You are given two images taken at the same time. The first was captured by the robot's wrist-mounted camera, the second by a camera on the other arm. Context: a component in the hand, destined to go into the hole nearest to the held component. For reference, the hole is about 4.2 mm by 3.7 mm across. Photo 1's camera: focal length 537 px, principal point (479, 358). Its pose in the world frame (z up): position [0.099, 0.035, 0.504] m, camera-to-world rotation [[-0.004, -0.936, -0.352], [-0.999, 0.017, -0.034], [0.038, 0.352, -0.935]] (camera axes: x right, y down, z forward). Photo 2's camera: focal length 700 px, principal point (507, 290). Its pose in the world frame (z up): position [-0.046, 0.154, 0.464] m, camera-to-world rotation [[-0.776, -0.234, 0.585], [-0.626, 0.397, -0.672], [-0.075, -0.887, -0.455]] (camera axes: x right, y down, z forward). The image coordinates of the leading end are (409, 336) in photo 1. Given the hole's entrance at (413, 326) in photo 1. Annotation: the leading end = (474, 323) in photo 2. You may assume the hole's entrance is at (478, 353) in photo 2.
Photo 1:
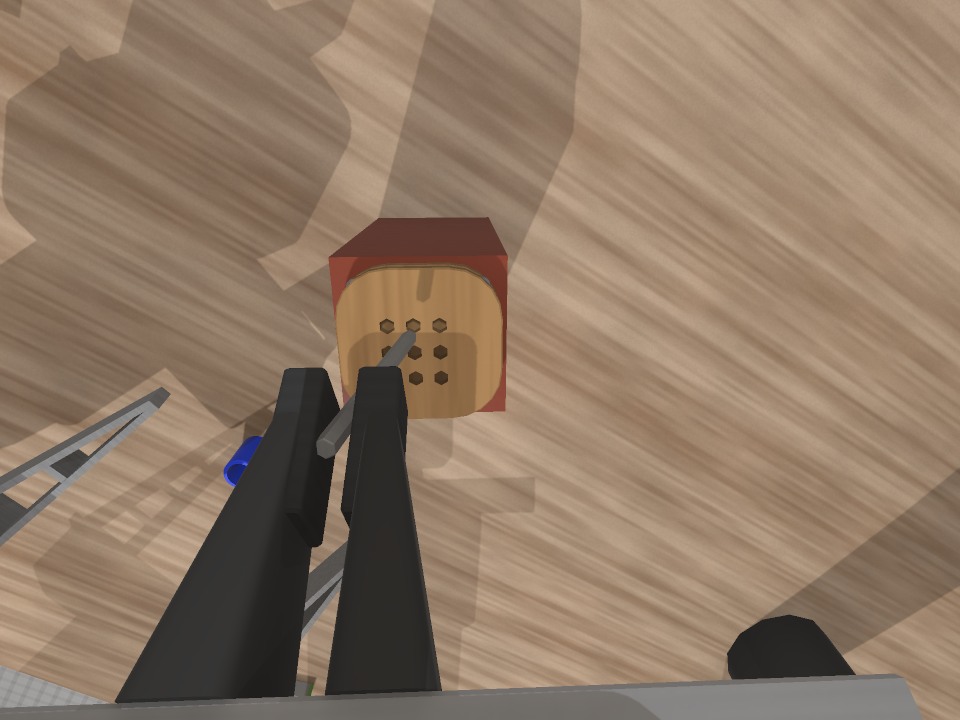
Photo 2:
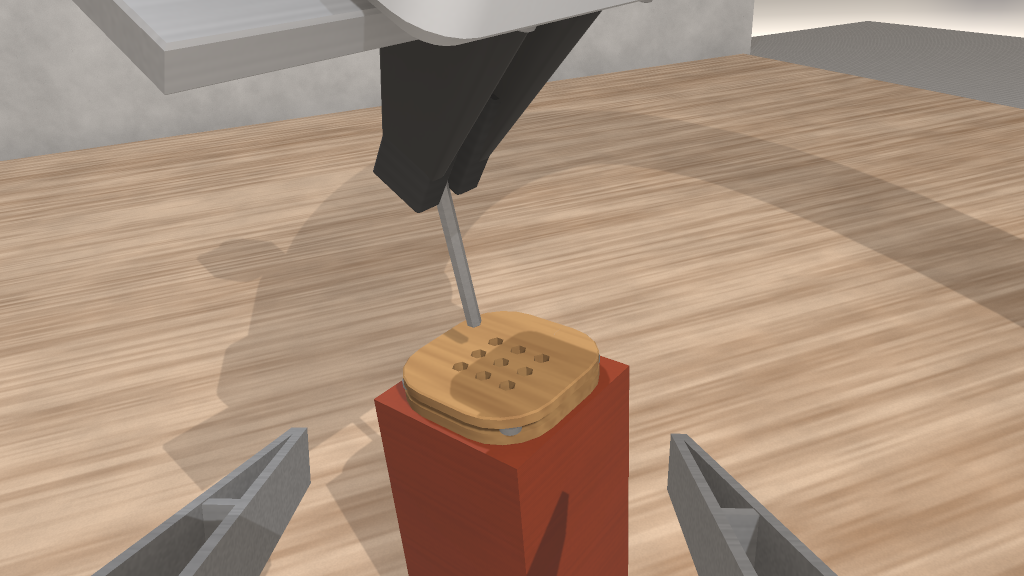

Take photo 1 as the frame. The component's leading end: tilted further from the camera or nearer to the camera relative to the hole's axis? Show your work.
If it were straight, the component would be seen about 19° from end-on
It's seen about 23° from end-on
Its back end leans 23 - 19 = 4° further from the camera, so its leading end points nearer to the camera
Answer: nearer
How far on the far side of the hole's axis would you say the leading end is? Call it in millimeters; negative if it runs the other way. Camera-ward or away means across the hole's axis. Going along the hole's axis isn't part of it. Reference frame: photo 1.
0.1
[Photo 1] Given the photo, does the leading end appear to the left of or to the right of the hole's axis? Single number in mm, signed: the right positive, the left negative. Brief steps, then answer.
Leading end at (409, 336), hole at (413, 326)
Gap along the axis ≈ 8.8 mm
Pushed straight in, it lands at (412, 326)
Its miss has a component of 0.7 px to the left
Scale that way ≈ 3.92 px/mm
Offset = 0.7 / 3.92 = 0.2 mm
Answer: -0.2
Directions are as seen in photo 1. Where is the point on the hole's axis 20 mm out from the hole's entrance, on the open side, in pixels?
(406, 352)
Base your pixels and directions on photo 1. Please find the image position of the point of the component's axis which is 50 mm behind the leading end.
(332, 438)
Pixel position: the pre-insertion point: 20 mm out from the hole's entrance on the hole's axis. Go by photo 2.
(470, 282)
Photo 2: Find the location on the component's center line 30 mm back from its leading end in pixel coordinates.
(448, 216)
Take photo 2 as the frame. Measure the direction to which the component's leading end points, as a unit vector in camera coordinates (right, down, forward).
[0.17, 0.81, 0.56]
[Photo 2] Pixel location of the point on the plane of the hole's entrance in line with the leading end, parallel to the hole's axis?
(478, 354)
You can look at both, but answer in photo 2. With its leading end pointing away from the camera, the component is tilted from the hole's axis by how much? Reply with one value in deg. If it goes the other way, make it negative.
7
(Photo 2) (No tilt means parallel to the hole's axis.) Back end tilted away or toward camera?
toward
